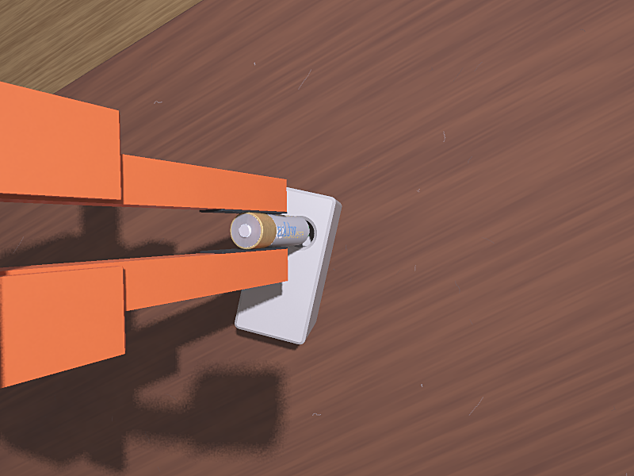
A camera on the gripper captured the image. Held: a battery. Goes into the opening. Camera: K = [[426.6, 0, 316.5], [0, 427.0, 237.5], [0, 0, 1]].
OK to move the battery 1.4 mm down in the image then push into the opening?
No. Tilt the battery's rear end 13° right, pivoting on its leading end. Then make that move, and slide it straight in.
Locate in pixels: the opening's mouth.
[299, 233]
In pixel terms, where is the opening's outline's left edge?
[285, 233]
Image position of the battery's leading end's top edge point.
[296, 216]
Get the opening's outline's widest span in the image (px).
29
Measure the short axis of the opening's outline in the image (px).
28
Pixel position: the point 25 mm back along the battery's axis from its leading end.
[274, 230]
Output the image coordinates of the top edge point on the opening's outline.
[299, 218]
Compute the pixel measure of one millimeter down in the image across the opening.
1.9
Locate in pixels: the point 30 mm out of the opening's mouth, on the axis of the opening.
[288, 234]
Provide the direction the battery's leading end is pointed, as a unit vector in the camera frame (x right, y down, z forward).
[0.34, -0.02, 0.94]
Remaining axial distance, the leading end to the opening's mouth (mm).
Can't tell exactly when looking along the axis: roughly 0 to 21 mm. A look from the side would settle it.
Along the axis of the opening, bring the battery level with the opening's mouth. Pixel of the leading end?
[299, 230]
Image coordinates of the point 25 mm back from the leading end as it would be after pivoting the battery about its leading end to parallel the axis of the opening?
[286, 231]
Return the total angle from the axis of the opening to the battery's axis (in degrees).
13
